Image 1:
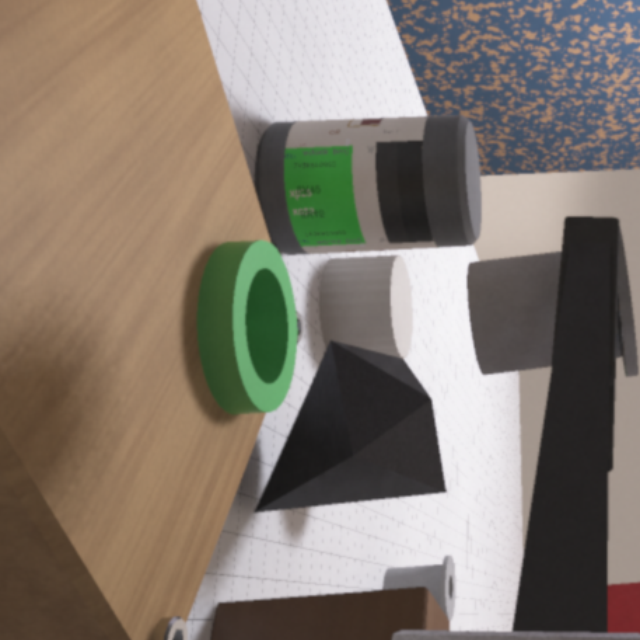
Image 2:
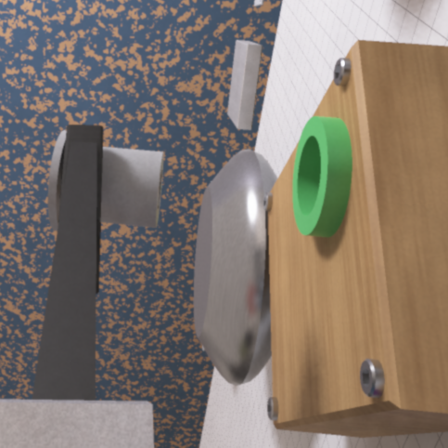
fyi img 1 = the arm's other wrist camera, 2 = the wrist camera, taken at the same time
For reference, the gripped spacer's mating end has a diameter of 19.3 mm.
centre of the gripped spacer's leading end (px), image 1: (477, 318)
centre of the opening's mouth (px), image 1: (268, 325)
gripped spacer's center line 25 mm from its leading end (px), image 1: (623, 300)
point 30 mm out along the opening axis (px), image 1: (443, 316)
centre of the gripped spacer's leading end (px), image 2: (159, 189)
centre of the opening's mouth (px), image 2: (308, 175)
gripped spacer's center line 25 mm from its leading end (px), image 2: (63, 180)
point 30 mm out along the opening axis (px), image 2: (188, 166)
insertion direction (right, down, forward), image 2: [1.00, 0.08, -0.04]
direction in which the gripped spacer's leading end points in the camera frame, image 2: [0.99, 0.09, -0.11]
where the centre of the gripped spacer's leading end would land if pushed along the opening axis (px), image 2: (305, 201)
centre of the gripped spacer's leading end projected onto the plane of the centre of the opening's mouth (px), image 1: (253, 331)
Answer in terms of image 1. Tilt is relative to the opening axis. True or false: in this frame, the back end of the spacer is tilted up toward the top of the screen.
True
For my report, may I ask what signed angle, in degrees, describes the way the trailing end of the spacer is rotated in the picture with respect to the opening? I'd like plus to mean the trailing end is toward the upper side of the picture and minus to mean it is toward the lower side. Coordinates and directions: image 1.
+4°
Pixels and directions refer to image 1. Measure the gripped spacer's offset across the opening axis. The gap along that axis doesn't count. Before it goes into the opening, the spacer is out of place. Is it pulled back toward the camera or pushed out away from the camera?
Pulled back
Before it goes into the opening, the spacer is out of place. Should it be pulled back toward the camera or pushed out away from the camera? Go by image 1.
Pushed out
